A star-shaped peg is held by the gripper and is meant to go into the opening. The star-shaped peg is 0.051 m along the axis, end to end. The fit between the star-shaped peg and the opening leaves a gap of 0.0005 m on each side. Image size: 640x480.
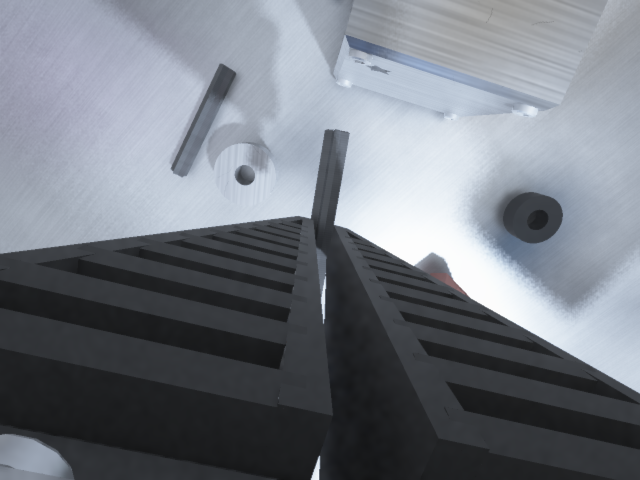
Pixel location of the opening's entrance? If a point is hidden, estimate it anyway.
[378, 69]
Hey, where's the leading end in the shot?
[338, 131]
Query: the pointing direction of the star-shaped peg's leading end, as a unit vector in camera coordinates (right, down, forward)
[0.16, -0.97, -0.16]
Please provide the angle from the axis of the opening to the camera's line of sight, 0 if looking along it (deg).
79.9
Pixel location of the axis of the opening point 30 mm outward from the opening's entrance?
[348, 167]
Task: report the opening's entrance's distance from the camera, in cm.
11.9 cm
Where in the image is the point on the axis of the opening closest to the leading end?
[357, 136]
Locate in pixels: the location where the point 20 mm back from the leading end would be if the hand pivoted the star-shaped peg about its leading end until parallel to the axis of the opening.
[319, 196]
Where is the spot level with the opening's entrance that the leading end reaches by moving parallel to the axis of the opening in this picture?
[359, 57]
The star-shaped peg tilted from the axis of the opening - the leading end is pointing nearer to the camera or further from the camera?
Further
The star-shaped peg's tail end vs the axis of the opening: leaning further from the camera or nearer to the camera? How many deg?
7.6 degrees nearer
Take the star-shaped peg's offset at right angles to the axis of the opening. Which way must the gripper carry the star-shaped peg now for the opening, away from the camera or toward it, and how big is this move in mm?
Away from the camera, 8.8 mm.
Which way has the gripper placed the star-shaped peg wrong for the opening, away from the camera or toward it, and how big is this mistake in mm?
Toward the camera, 8.8 mm.
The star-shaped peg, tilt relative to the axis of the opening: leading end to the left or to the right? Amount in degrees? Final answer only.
7.1 degrees left
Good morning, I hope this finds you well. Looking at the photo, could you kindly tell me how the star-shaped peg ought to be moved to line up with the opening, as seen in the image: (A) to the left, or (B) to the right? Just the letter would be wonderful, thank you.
B
